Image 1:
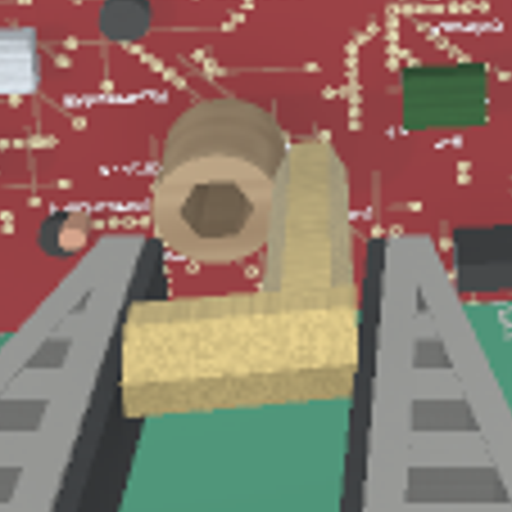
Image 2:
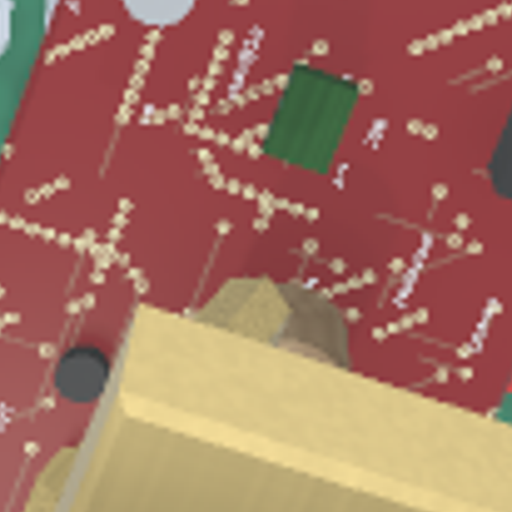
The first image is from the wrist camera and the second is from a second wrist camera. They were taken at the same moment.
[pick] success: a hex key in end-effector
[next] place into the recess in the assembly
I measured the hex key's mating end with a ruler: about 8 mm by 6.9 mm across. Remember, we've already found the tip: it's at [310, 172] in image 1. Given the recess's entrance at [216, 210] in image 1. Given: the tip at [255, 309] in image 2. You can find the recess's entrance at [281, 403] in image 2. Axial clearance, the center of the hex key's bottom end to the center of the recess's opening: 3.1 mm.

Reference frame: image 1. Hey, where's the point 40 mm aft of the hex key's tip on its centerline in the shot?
[306, 345]
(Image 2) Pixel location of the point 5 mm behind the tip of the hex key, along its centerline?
[238, 330]
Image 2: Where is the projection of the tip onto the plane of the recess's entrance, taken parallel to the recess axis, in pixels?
[256, 292]
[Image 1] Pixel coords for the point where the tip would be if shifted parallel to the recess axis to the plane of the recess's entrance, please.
[311, 154]
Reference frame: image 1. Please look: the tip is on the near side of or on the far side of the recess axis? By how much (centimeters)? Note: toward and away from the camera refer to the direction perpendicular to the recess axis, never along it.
near side, 0.82 cm
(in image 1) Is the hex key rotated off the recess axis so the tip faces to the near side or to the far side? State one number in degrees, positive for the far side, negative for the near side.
19
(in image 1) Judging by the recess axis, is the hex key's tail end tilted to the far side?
no
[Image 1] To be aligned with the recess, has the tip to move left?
yes
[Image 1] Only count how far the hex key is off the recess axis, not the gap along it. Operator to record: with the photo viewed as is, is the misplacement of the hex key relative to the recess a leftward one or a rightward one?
Rightward
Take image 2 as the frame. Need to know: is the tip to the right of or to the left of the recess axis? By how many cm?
left, 0.31 cm
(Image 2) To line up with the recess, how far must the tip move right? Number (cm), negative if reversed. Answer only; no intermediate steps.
0.31
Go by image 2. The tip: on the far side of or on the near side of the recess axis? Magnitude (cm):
near side, 1.25 cm
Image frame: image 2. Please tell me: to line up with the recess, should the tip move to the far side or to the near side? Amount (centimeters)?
far side, 1.25 cm
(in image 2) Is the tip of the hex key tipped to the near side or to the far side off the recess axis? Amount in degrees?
far side, 8 degrees
